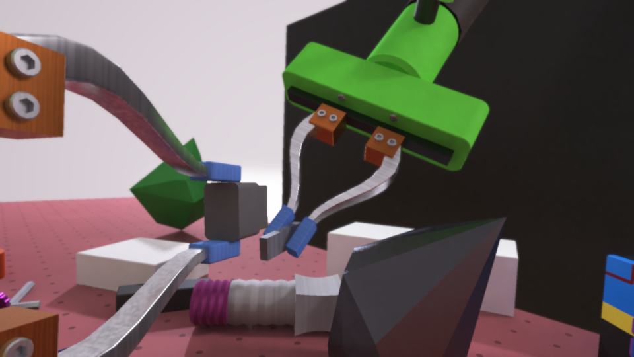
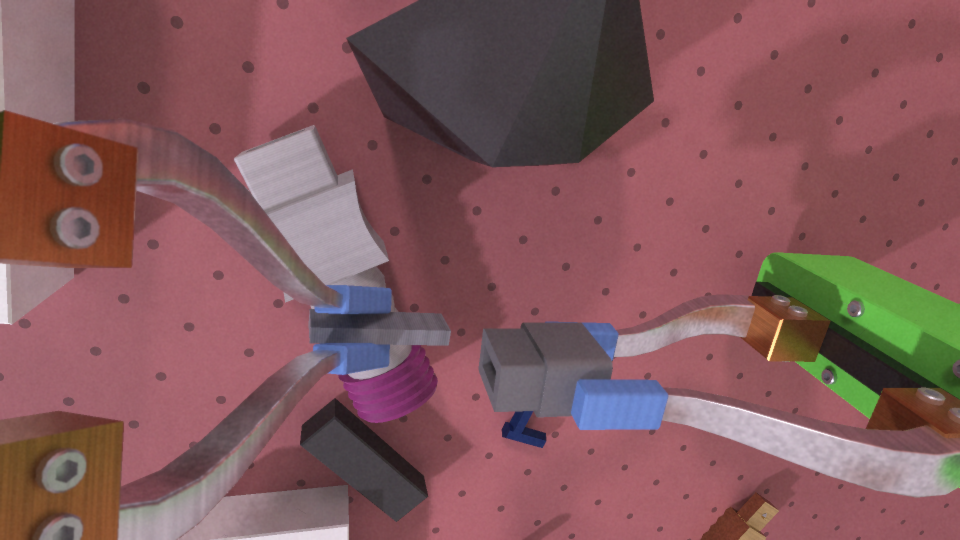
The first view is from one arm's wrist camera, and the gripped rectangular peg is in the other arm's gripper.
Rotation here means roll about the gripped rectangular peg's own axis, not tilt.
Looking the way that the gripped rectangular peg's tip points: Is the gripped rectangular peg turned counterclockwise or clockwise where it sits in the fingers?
clockwise
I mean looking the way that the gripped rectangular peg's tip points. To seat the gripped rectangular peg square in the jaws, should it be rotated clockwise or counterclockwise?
counterclockwise
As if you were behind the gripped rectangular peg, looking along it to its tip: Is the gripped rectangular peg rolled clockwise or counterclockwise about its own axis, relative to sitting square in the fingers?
clockwise
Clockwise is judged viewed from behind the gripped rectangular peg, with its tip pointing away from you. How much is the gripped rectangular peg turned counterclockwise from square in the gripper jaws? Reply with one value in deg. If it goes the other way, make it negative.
-23
